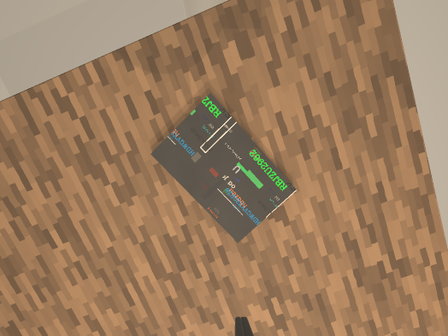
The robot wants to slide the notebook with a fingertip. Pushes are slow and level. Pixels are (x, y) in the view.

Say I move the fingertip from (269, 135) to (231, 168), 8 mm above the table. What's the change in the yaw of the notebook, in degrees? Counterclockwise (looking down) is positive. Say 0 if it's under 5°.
0
